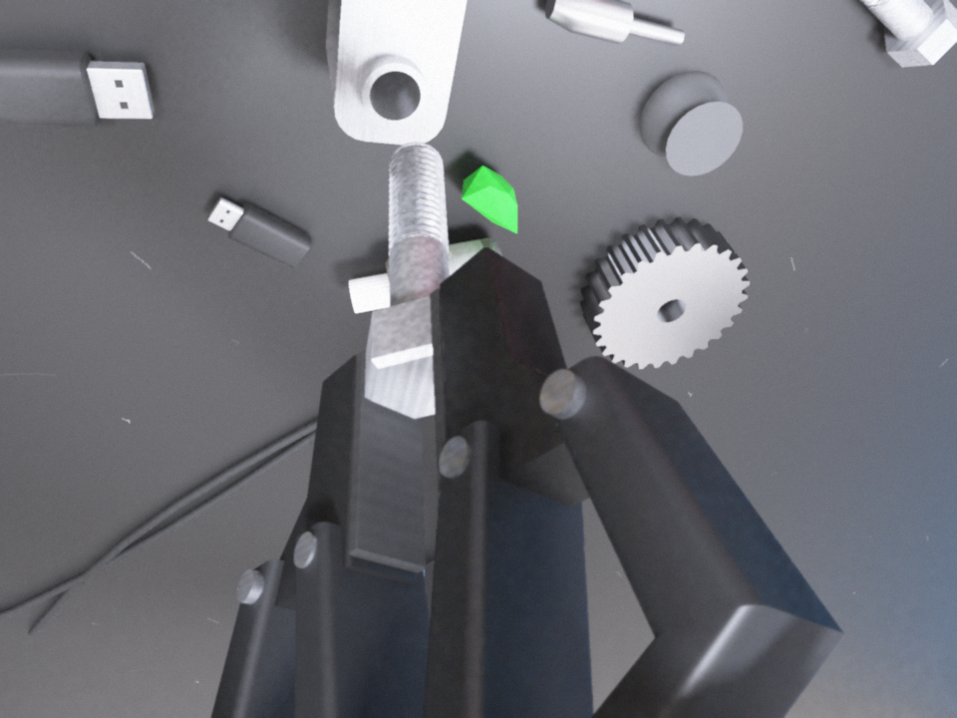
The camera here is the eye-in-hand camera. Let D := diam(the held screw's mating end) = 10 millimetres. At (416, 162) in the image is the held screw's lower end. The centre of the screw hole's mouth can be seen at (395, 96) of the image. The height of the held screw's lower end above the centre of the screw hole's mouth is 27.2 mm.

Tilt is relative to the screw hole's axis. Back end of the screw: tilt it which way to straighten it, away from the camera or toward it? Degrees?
Toward the camera, 6°

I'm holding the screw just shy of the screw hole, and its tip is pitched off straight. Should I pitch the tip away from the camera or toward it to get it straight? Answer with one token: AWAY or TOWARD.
AWAY

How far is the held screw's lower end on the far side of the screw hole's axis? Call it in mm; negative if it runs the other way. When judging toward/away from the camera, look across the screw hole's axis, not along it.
+0.5

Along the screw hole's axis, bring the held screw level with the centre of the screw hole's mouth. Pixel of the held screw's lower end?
(397, 98)

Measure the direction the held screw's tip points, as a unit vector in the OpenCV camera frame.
[-0.07, -0.79, 0.61]

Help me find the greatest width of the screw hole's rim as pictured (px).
52

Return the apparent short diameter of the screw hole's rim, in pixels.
50

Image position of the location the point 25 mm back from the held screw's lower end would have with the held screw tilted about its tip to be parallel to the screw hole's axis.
(438, 240)

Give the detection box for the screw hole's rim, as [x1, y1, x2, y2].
[369, 70, 421, 120]

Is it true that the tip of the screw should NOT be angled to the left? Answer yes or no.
no

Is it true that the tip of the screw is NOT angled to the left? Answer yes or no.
yes

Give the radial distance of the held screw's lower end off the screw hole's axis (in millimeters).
0.7
